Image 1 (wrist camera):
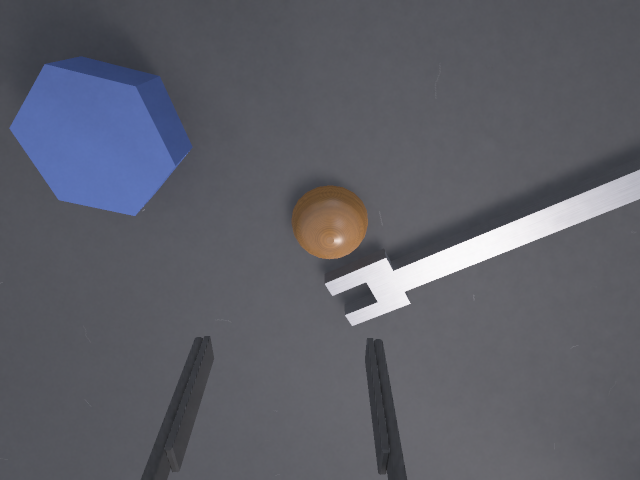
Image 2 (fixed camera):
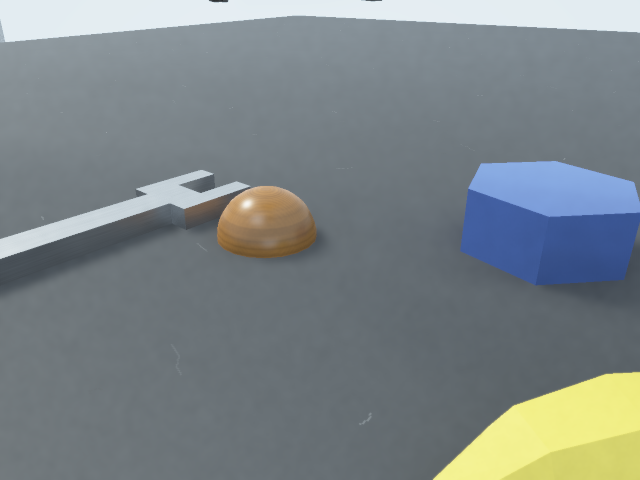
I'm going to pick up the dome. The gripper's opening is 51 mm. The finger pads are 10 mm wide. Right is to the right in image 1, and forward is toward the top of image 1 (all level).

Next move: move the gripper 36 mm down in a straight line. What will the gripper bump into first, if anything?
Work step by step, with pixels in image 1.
Path of the gripper's tip: (289, 347) to (295, 282)
Height above the table: 86 mm to 50 mm
Nothing is in the way.
Answer: Nothing
